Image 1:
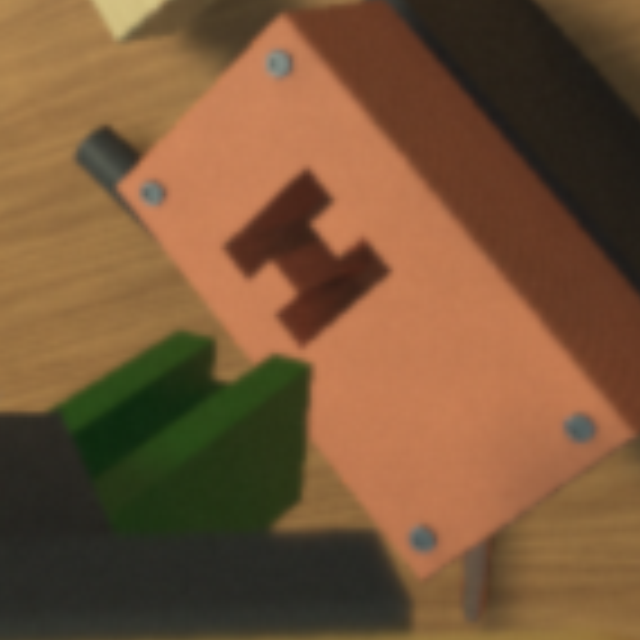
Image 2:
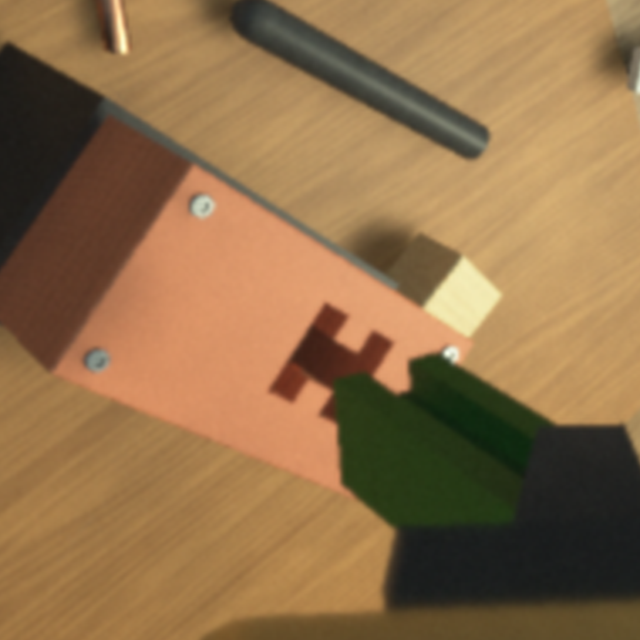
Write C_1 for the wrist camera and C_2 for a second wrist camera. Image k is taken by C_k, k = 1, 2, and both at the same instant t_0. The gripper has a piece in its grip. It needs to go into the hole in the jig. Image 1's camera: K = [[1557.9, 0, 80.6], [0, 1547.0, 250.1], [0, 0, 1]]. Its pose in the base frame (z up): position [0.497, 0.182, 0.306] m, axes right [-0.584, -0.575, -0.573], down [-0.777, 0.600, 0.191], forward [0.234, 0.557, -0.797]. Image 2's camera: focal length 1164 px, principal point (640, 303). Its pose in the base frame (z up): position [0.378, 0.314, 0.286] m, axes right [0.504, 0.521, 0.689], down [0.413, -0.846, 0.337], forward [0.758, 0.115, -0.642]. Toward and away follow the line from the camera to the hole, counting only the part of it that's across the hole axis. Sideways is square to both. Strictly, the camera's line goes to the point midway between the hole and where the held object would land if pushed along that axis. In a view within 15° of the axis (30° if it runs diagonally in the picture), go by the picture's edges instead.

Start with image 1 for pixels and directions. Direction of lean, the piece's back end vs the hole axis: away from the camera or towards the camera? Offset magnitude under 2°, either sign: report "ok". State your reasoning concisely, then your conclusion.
Leading end at (242, 411)
30 mm back along its center line: (128, 498)
If it were straight, that would be at (118, 480)
The difference has a component of 1.0 px towards the camera
At about 6.57 px/mm, that's 1.0 / 6.57 = 0.2 mm
Its back end leans asin(0.2 / 30) = 0° that way
Answer: ok
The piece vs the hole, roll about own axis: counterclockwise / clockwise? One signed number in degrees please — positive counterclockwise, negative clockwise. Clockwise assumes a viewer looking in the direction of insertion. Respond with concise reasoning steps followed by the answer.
Across its leading end, its midline runs from (183, 395) to (304, 428)
Matched to the hole, that would run from (199, 359) to (286, 464)
So it's rolled about 40° counterclockwise
Answer: +40
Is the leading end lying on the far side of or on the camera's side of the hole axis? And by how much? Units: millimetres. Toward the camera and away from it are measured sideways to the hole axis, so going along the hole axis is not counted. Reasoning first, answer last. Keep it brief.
Image 1: leading end at (242, 411), hole at (304, 259)
Image 2: leading end at (386, 415), hole at (333, 366)
Let g be the gap along the axis, d the offset away from image 1's camera, and s the offset downward in image 1
s ≈ 15.9 mm
In image 1 it looks 15.5 mm out along the axis: 0.49 g + 0.87 d - 0.06 s = 15.5
In image 2 it looks 12.3 mm out along the axis: 0.63 g + 0.1 d - 0.77 s = 12.3
Solving: g = 39.5 mm, d = -3.3 mm
Answer: camera's side, 3.3 mm
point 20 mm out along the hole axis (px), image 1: (241, 285)
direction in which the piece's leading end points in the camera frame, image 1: [0.53, -0.26, 0.81]
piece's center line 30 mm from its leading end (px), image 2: (483, 484)
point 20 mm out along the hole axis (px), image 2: (386, 404)
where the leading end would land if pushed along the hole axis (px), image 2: (275, 334)
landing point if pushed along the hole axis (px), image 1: (369, 341)
